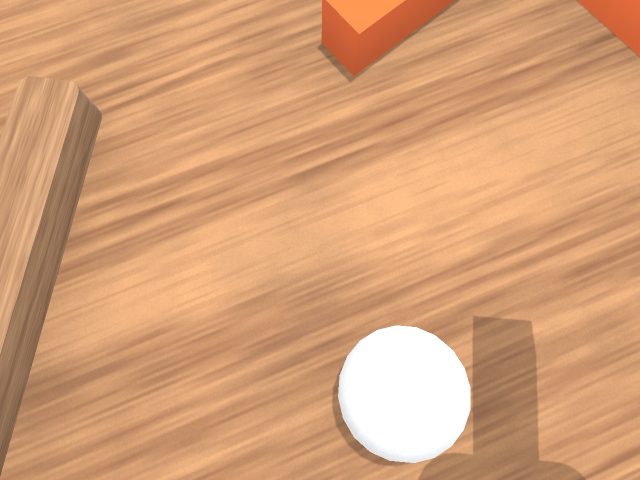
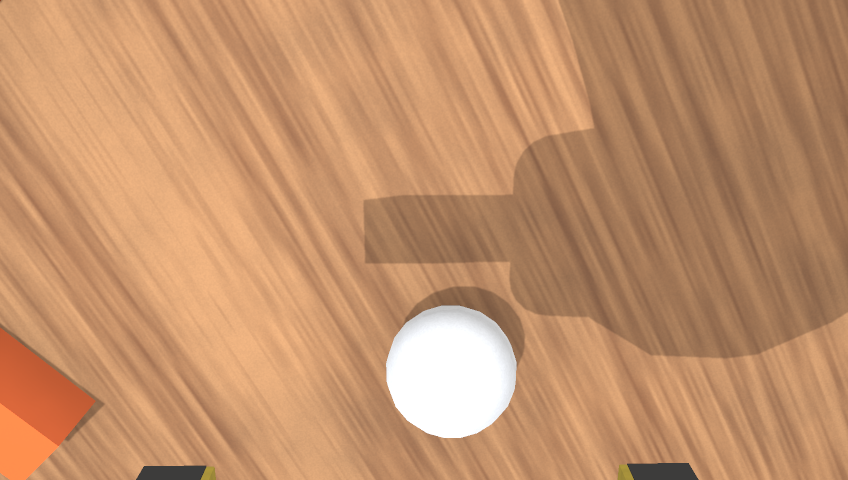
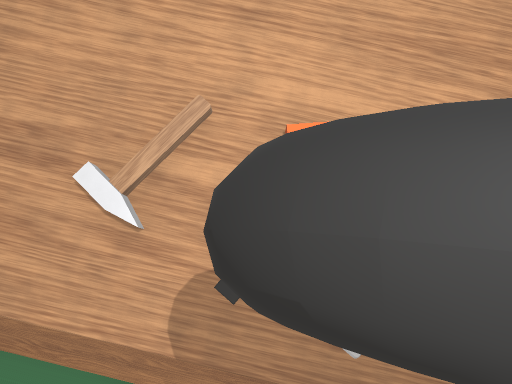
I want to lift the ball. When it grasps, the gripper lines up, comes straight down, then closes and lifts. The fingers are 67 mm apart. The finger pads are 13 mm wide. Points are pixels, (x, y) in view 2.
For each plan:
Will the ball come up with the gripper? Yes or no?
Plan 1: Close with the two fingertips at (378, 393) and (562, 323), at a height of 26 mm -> Yes
